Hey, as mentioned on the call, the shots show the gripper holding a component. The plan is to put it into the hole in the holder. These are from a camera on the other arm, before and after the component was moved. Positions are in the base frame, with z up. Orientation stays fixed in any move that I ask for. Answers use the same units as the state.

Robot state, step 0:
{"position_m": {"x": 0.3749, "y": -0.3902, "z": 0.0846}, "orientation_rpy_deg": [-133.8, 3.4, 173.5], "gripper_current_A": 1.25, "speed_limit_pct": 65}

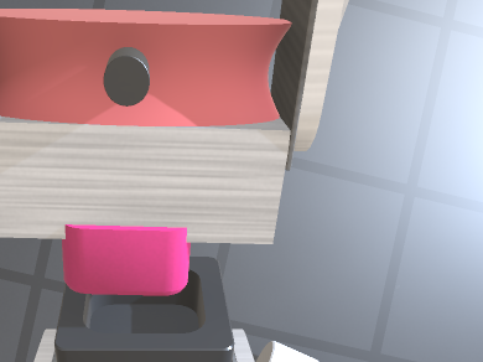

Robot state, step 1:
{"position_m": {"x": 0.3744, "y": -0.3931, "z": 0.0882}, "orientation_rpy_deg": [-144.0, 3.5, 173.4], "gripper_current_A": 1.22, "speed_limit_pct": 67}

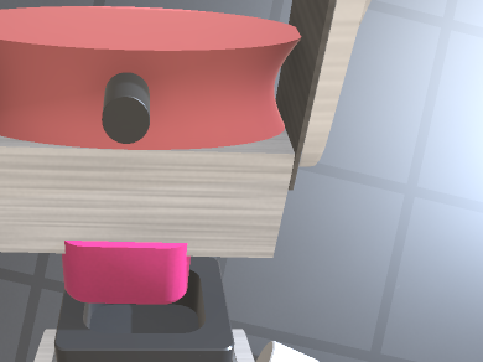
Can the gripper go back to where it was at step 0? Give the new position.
{"x": 0.3749, "y": -0.3902, "z": 0.0846}

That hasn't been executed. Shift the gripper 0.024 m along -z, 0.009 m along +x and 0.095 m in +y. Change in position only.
{"x": 0.0090, "y": 0.0950, "z": -0.0240}
